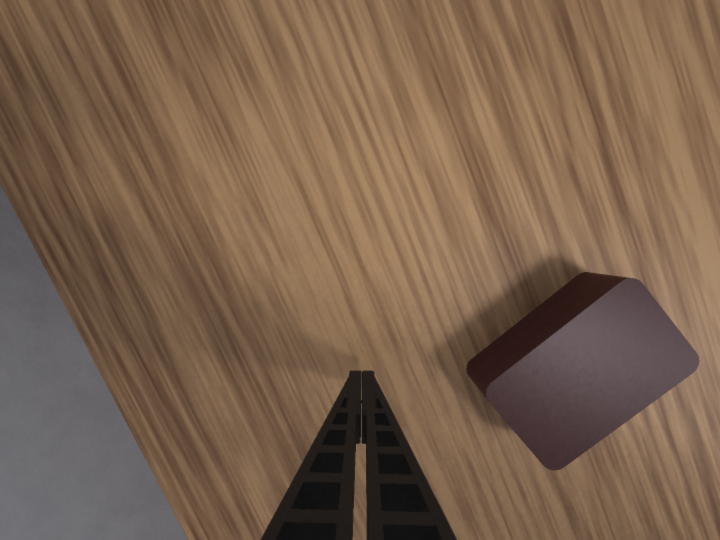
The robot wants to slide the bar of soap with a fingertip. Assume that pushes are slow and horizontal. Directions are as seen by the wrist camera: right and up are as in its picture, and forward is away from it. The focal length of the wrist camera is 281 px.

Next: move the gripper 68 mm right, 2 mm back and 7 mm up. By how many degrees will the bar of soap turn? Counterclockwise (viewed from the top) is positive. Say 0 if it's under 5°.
0

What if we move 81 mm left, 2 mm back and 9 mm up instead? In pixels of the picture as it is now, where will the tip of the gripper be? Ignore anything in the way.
(184, 364)

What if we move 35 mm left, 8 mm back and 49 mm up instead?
(282, 276)

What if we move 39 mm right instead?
(445, 381)

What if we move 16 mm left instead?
(327, 381)
